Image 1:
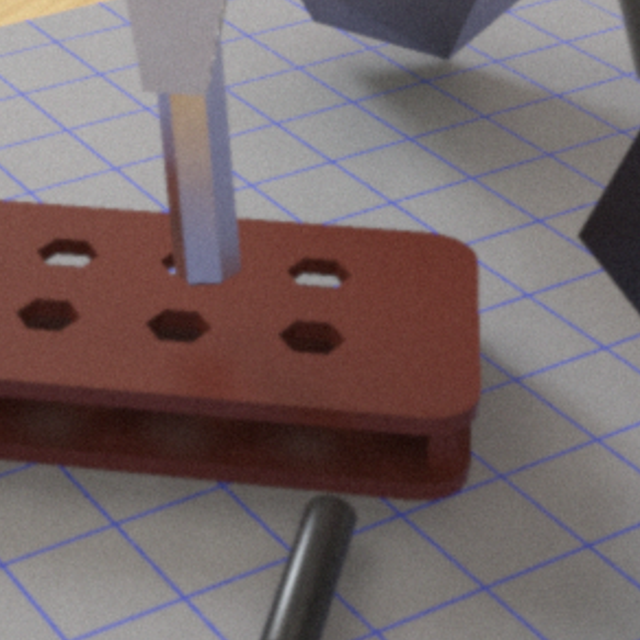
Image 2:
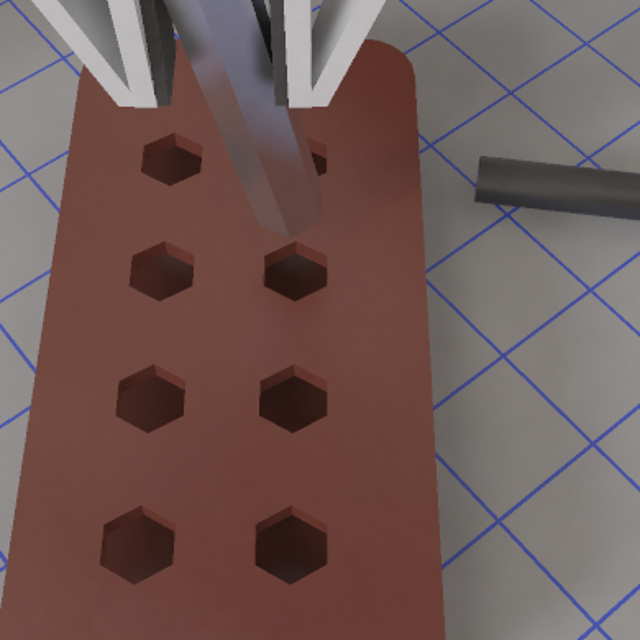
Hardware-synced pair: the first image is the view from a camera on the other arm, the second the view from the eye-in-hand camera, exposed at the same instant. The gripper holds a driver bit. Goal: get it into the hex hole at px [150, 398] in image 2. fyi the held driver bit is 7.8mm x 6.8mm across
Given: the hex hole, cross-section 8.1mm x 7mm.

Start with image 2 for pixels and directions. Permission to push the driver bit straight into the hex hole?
Not yet. Tilt the driver bit's rear end 10° right and 7° farther from the camera, pivoting on its bottom. Shift the driver bit 17.3 mm left and 16.6 mm closer to the camera. Then guide it straight in.

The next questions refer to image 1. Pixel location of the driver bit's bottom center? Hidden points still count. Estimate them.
(208, 275)

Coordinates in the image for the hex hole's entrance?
(67, 253)

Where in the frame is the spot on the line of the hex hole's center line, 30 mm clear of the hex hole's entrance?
(67, 36)

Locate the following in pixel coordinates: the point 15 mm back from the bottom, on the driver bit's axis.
(197, 154)

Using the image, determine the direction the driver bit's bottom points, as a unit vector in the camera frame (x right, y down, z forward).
[0.13, 0.90, 0.41]

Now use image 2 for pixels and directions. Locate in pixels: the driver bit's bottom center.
(291, 208)

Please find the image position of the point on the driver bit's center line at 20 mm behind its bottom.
(254, 106)

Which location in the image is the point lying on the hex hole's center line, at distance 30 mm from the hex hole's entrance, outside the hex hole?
(106, 229)

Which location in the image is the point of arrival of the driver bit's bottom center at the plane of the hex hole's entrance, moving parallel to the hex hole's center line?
(292, 246)

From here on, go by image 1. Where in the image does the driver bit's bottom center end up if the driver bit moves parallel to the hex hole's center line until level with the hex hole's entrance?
(206, 326)
